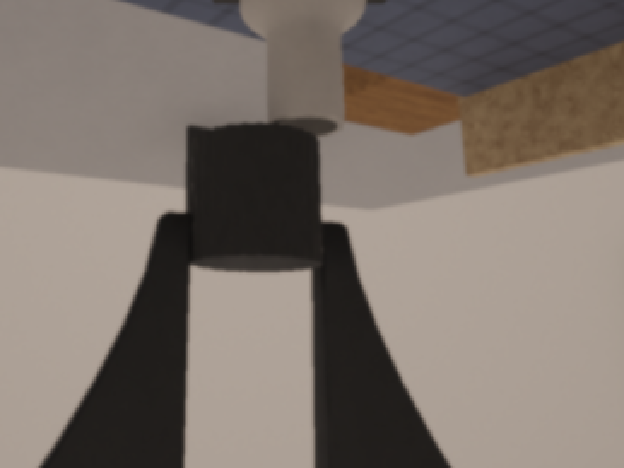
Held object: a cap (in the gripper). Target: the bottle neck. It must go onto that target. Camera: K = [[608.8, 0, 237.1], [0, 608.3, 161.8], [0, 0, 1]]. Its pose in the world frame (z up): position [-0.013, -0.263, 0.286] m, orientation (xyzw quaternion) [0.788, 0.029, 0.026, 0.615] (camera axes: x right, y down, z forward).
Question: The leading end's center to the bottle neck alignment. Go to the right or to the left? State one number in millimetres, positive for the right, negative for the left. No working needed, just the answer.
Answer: +7.6
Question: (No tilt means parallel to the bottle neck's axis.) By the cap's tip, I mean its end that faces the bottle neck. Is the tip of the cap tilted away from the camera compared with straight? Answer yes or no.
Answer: yes
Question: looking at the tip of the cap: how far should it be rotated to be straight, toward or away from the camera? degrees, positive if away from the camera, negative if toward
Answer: -2°
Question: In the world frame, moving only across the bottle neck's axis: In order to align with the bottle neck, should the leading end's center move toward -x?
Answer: no
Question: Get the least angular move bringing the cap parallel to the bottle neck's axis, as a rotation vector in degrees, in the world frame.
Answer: [2, 1, 0]
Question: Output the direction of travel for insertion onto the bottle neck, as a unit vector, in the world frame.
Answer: [0.01, -0.02, -1.00]
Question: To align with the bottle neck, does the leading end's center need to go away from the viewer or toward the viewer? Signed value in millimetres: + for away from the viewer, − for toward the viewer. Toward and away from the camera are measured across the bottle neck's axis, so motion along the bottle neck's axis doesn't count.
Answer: -2.4
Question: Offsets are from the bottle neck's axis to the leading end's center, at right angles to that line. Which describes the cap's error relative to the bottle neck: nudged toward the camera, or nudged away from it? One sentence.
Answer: It's nudged away from the camera.
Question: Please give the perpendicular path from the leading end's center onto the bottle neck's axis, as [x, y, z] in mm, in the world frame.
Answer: [7.1, 3.5, 0.0]
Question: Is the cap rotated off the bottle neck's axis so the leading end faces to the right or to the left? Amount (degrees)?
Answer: right, 1°
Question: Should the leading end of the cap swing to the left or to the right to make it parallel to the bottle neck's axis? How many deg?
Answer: left, 1°
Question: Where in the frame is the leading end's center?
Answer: (256, 144)
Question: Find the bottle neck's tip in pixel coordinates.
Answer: (305, 127)
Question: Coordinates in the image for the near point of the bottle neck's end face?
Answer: (307, 115)
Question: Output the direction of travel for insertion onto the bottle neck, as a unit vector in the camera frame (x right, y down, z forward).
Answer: [0.00, -0.97, 0.26]
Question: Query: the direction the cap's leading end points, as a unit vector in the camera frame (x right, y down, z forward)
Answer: [0.01, -0.96, 0.28]
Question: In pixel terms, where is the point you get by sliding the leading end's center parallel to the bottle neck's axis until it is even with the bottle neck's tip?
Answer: (255, 133)
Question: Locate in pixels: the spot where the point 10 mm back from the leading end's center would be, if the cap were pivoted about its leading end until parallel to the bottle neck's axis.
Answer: (256, 208)
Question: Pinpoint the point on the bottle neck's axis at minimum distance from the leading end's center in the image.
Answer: (306, 138)
